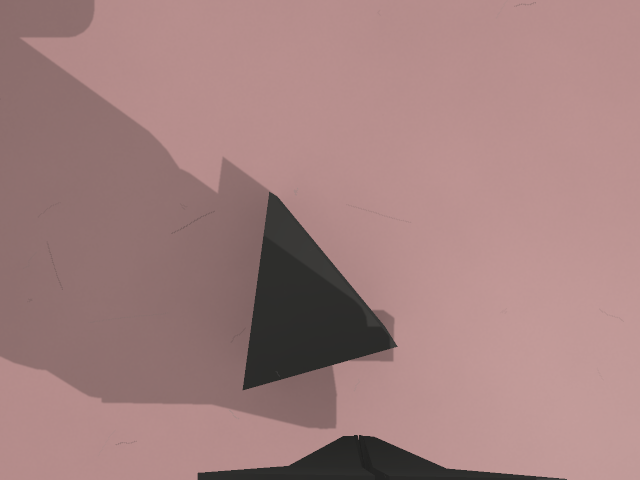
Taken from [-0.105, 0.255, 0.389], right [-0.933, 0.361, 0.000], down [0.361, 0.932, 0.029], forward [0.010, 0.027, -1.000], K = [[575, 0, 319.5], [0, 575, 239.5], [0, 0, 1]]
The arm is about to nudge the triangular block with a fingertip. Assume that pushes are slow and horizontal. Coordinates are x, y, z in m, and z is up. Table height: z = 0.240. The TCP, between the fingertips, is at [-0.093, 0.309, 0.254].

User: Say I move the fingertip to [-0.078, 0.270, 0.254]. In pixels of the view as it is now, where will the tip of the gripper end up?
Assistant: [239, 326]

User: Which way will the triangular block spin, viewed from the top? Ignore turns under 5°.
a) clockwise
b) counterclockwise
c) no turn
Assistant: a

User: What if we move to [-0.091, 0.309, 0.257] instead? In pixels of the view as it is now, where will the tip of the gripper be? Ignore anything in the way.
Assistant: [350, 462]

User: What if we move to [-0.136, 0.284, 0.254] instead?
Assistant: [490, 289]

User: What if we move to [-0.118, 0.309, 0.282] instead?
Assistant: [490, 466]
